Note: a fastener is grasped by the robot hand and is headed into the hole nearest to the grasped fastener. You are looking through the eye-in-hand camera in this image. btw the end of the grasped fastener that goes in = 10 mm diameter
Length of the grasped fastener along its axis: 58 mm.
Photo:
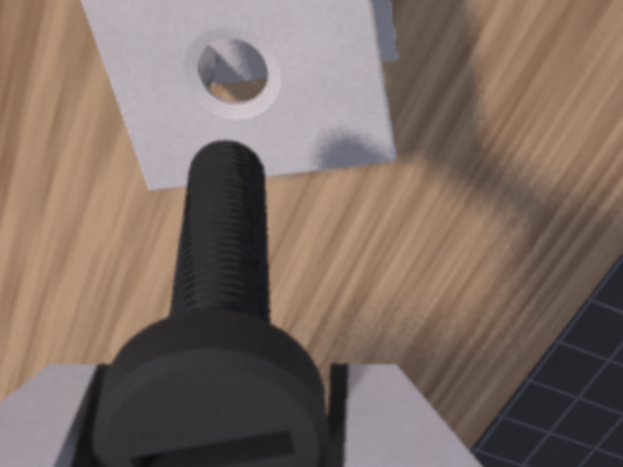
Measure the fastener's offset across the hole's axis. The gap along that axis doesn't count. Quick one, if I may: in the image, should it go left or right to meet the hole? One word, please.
left
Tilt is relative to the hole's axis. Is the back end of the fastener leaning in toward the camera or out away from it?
toward
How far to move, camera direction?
1.4 mm away from the camera.
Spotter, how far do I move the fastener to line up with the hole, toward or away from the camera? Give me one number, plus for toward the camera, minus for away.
-1.4 mm
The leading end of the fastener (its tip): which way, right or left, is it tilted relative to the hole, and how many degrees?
Left, 4°
